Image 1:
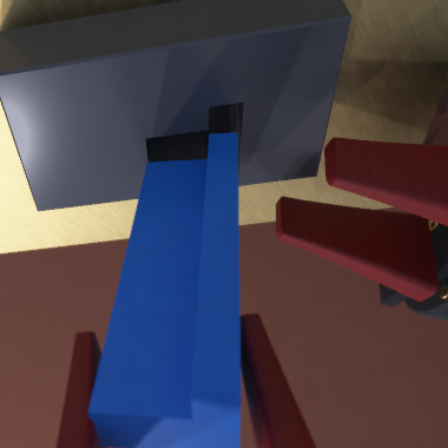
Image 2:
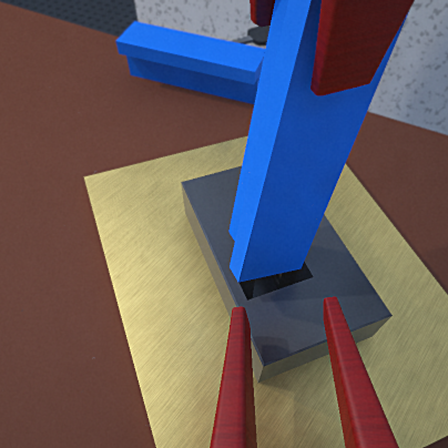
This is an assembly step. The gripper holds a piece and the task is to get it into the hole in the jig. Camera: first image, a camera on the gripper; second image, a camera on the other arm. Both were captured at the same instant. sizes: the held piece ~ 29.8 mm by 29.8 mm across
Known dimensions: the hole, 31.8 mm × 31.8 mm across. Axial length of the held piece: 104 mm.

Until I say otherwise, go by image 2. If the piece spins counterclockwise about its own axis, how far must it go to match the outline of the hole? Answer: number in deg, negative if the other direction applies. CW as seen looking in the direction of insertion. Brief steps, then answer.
Across its tip, its midline runs from (223, 257) to (283, 246)
Matched to the hole, that would run from (223, 256) to (284, 246)
So it's rolled about 1° counterclockwise
Final answer: -1
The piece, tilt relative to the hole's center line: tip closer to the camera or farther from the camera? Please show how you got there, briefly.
If it were straight, the piece would be seen about 35° from end-on
It's seen about 50° from end-on
Its back end leans 50 - 35 = 15° farther from the camera, so its tip points closer to the camera
Final answer: Closer
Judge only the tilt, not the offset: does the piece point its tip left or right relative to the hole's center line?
Left
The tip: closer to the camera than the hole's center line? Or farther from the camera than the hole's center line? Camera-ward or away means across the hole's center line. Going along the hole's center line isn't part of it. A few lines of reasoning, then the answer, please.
Image 2: tip at (254, 251), hole at (265, 259)
Image 1: tip at (192, 175), hole at (193, 148)
Let g be the gap along the axis, d the offset away from image 2's camera, and s the offset to the right in image 2
s ≈ -5.4 mm
In image 2 it looks 2.7 mm out along the axis: 0.55 g + 0.83 d + 0.02 s = 2.7
In image 1 it looks 8.8 mm out along the axis: 0.65 g - 0.48 d - 0.59 s = 8.8
Solving: g = 7.5 mm, d = -1.6 mm
Final answer: Closer
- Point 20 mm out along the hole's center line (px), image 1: (201, 188)
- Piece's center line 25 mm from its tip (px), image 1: (187, 216)
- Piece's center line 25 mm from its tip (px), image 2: (268, 203)
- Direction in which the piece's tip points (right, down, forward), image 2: [-0.16, 0.69, 0.70]
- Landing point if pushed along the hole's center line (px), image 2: (253, 260)
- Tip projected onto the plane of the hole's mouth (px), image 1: (189, 161)
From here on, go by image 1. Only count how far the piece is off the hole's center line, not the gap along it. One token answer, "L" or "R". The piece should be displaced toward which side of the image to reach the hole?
R
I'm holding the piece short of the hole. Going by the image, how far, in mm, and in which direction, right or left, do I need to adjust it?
2.2 mm, right
